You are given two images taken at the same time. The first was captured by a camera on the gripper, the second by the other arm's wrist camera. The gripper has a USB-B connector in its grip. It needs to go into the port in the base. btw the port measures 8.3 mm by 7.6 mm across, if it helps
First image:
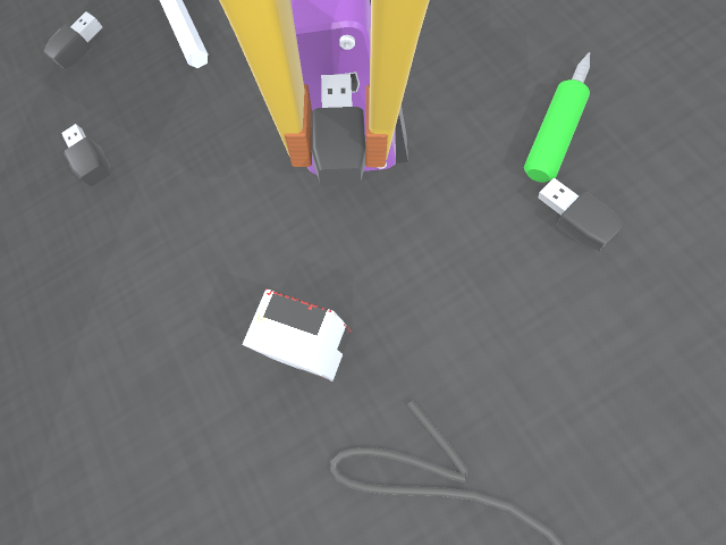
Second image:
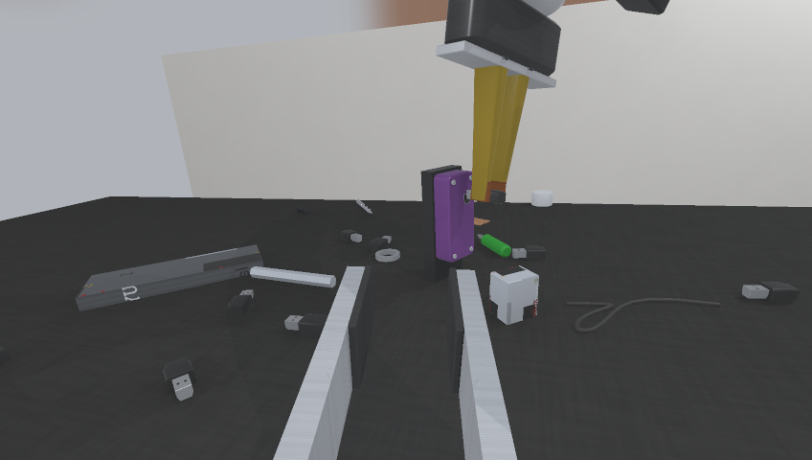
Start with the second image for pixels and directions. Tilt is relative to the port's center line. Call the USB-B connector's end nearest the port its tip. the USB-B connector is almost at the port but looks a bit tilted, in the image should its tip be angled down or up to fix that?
its tip should be angled up.
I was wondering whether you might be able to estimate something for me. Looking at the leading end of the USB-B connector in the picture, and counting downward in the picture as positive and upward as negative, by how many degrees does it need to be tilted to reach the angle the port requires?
-2°
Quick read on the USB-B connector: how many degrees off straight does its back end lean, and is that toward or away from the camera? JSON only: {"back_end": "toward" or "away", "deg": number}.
{"back_end": "away", "deg": 2}
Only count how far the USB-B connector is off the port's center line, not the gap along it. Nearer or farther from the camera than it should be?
nearer
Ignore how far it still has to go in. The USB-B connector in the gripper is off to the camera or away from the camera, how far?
To the camera, 2.2 mm.
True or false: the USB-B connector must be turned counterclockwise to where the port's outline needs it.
True
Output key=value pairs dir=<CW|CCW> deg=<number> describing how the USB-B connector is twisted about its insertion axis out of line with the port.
dir=CW deg=10
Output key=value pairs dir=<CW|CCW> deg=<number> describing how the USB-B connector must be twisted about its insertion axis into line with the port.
dir=CCW deg=10
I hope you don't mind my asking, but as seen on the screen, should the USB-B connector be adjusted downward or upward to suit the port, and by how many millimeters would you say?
Downward, 3.4 mm
